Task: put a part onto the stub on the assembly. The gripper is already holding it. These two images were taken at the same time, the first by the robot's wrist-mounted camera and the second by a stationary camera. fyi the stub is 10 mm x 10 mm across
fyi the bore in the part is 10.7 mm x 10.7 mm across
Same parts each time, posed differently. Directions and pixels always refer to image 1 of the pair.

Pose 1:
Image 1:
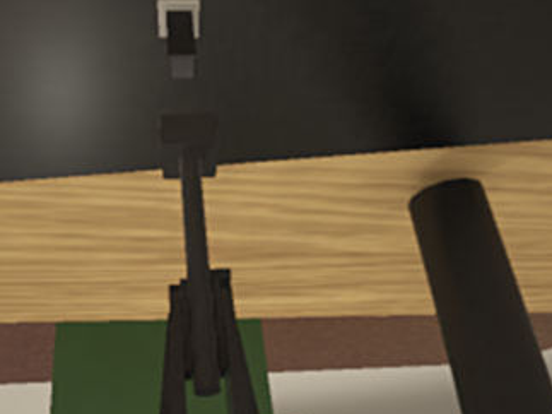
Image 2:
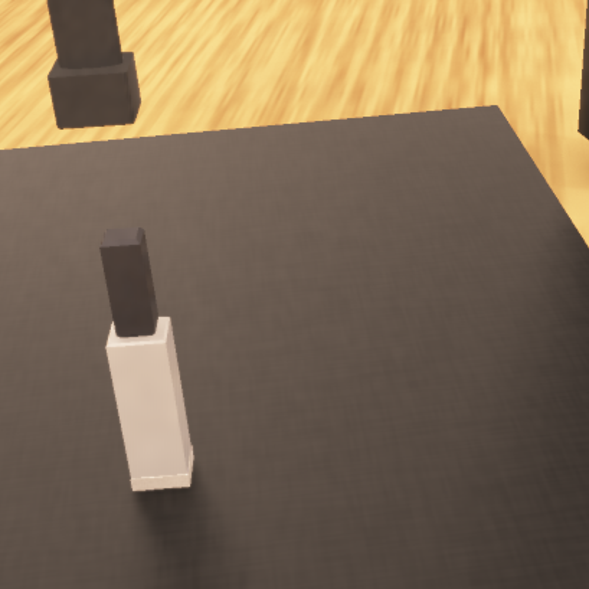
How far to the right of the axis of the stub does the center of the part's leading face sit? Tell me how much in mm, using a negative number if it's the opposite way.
0.0

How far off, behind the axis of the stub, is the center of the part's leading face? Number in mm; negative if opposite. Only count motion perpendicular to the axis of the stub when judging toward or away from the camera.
0.0

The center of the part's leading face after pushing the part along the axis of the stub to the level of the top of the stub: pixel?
(182, 69)

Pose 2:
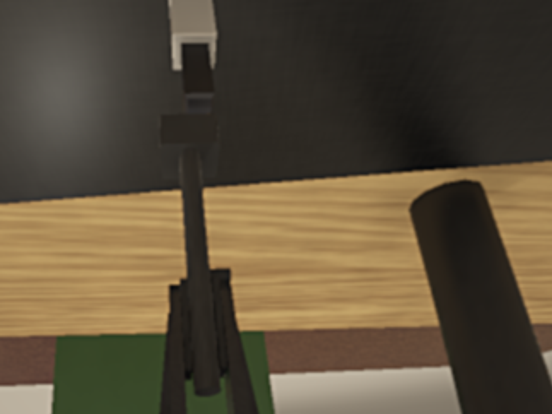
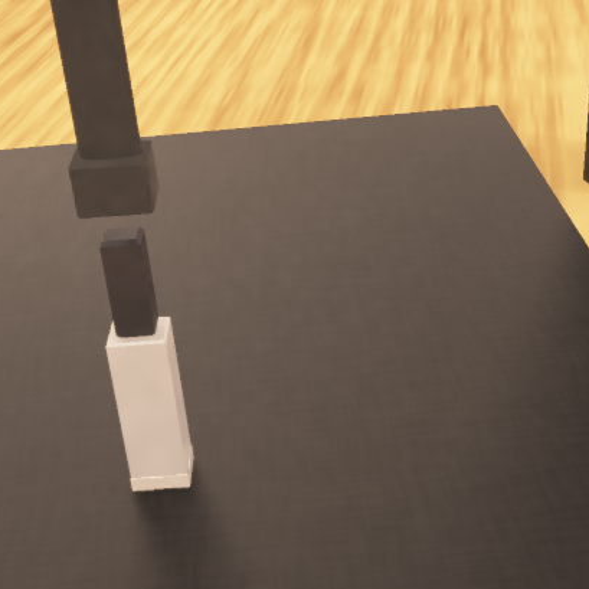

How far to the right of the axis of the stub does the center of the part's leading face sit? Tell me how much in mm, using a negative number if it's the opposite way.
-4.7

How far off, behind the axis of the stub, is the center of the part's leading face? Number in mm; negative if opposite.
+1.2

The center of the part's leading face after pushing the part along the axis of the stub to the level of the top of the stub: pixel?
(185, 110)

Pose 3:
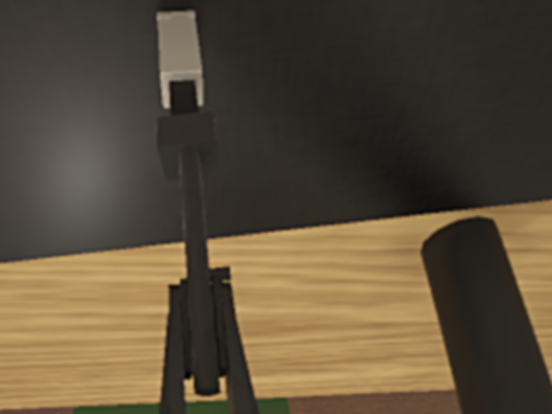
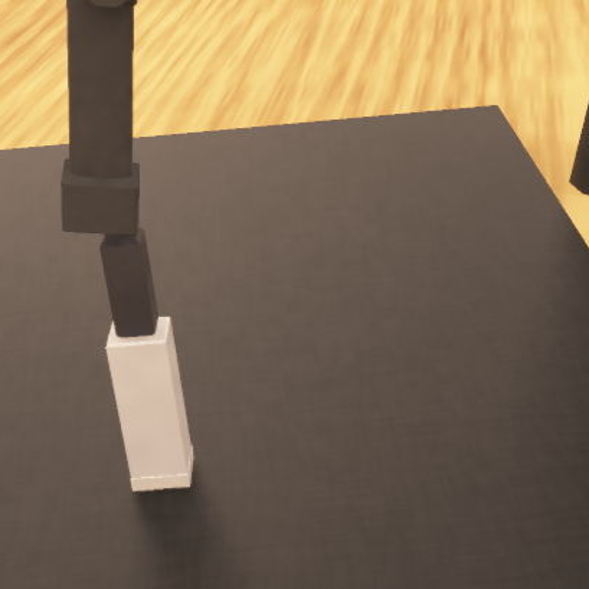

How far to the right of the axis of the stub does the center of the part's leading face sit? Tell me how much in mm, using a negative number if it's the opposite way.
+0.5

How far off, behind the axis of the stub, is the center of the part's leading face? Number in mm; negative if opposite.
-4.3

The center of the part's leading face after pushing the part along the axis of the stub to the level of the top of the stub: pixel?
(186, 125)

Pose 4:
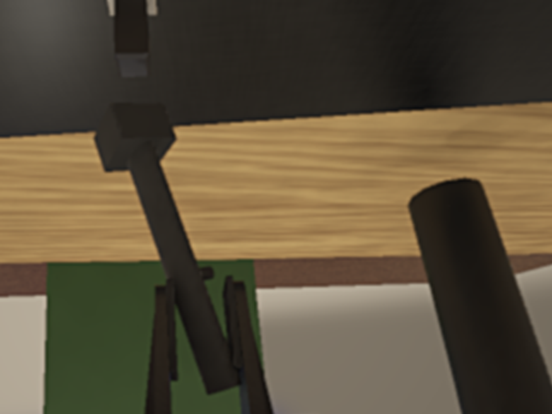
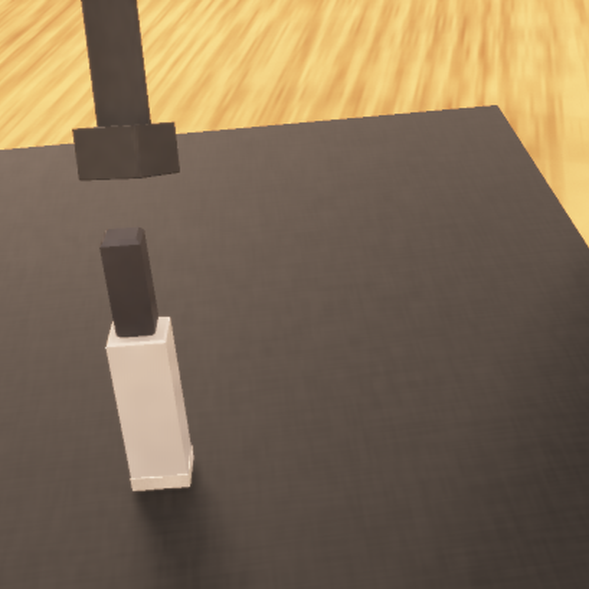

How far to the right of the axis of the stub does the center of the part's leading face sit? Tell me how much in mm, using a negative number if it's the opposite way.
-2.0

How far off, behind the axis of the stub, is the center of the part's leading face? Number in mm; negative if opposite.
+5.1

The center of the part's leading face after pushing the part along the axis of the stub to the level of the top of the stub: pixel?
(127, 78)

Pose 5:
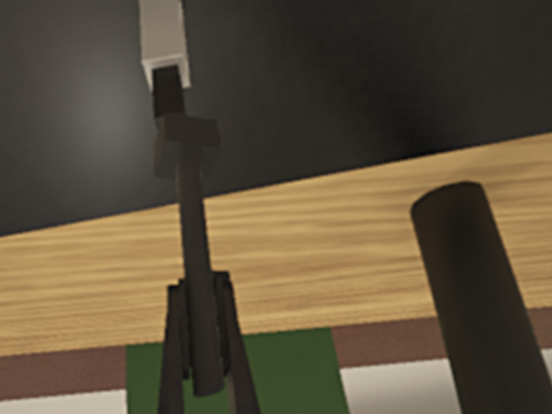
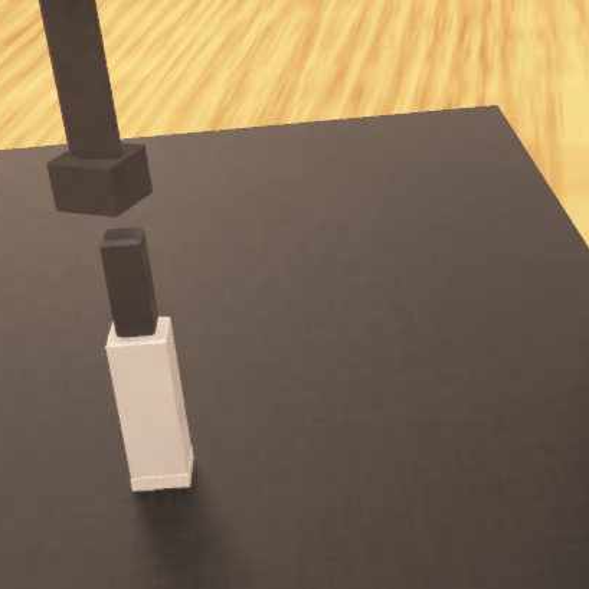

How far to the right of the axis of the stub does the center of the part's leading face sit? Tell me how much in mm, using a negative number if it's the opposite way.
+4.2

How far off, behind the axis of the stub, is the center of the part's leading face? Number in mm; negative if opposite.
-3.9

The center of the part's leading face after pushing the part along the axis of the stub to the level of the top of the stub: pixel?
(183, 119)
